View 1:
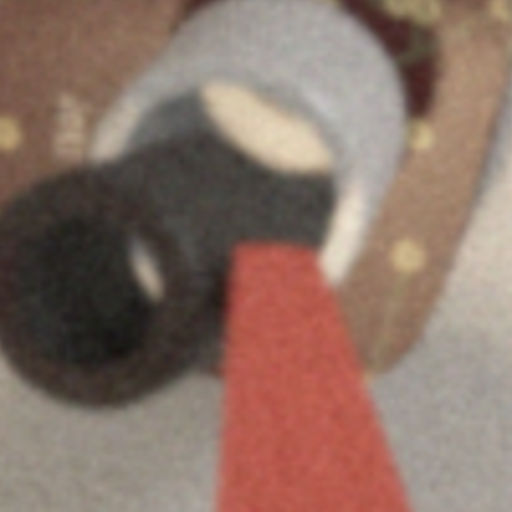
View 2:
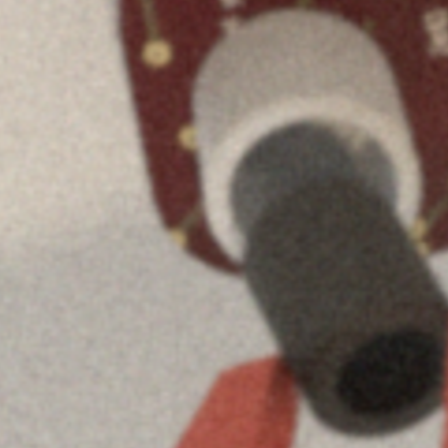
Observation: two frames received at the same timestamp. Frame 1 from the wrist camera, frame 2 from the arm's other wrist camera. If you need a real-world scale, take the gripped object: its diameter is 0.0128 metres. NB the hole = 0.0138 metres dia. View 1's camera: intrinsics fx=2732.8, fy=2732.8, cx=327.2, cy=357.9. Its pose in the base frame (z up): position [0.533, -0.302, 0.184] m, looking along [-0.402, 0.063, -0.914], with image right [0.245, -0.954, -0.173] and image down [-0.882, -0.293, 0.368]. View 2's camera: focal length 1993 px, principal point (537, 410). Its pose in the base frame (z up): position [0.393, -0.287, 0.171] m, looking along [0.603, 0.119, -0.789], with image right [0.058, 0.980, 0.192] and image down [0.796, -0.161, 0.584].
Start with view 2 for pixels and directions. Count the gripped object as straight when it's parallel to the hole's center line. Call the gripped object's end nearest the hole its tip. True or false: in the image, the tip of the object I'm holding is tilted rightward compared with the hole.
False

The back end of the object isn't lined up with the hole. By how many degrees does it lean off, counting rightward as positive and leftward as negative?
+11°

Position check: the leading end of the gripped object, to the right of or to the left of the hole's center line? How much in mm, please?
0 mm

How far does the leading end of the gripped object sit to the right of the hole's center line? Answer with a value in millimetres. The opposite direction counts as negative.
0

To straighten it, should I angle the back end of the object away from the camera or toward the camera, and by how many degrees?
Toward the camera, 7 degrees

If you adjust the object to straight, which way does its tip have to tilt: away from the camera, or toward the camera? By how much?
Away from the camera, 7 degrees

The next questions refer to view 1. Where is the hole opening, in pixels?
(224, 196)

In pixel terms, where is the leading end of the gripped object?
(199, 245)

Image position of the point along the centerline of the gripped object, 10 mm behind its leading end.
(128, 274)

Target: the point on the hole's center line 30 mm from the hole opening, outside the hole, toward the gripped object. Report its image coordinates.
(98, 386)

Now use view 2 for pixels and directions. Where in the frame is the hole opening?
(314, 195)

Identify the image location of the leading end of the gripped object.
(321, 248)

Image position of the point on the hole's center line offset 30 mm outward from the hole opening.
(360, 415)

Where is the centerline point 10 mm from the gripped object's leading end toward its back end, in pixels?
(365, 327)

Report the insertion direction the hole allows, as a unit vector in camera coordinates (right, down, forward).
[-0.19, -0.58, 0.79]

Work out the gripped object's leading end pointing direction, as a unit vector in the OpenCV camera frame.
[-0.39, -0.63, 0.67]

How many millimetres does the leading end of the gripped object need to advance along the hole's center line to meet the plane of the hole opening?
8 mm

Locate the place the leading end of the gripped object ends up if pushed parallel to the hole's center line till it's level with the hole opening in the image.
(310, 195)

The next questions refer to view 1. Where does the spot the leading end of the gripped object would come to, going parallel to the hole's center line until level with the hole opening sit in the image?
(228, 199)
